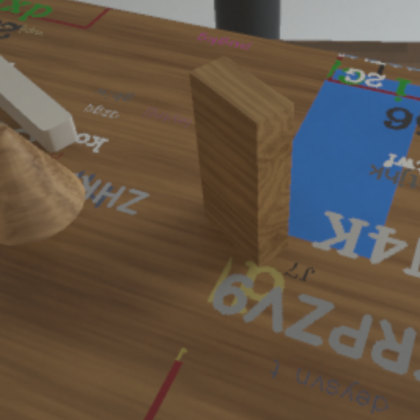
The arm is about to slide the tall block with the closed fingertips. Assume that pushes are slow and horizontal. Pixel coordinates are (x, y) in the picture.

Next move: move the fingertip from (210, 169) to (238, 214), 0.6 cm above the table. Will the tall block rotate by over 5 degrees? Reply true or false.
false
